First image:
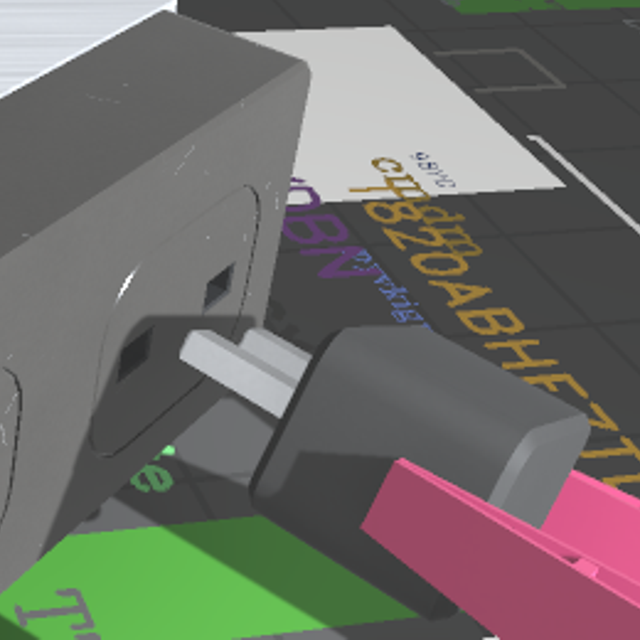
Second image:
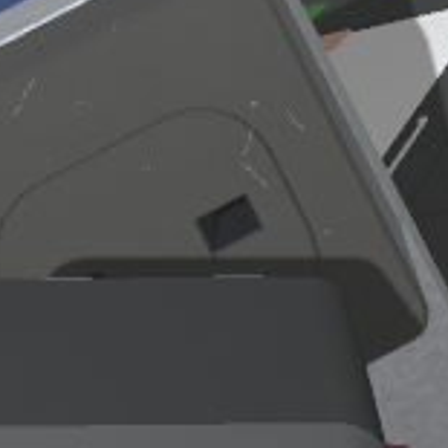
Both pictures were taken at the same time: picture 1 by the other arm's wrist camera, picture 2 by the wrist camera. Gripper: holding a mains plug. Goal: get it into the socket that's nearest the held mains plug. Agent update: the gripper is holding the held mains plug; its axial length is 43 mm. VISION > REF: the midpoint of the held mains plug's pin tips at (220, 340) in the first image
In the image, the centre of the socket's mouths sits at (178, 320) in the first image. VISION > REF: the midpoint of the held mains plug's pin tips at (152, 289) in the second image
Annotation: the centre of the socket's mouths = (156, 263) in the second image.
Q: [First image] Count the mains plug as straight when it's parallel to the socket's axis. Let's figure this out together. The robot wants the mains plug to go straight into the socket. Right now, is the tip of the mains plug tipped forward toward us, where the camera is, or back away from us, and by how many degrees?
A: Forward toward us, 2.9 degrees.

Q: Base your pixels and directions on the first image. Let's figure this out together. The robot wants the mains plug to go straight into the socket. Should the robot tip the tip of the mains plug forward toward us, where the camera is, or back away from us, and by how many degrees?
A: Back away from us, 2.9 degrees.

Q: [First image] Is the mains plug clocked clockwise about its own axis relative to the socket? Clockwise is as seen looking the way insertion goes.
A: Yes

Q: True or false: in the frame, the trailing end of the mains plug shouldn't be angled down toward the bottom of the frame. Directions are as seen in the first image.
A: True

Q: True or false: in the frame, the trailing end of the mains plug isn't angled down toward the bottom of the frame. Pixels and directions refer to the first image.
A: False

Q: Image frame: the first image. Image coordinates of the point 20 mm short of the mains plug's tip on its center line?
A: (353, 418)

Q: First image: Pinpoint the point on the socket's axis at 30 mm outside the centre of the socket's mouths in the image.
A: (381, 418)

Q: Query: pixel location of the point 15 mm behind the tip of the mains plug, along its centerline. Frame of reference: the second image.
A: (151, 367)

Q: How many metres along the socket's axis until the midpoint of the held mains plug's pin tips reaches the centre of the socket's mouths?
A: 0.007 m

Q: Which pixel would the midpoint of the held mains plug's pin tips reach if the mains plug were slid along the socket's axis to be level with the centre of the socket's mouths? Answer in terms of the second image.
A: (155, 263)

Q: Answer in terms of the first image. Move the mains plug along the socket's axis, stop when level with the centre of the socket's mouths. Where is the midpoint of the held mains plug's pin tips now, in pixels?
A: (177, 320)

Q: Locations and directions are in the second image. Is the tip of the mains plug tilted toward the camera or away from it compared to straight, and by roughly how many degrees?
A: Toward the camera, 4.5°

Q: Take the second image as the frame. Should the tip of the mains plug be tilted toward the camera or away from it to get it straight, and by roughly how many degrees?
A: Away from the camera, 4.5°

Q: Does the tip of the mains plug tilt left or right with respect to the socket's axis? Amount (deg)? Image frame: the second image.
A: 2.6° left

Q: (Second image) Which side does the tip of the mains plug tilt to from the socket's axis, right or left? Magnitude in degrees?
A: 2.6° left
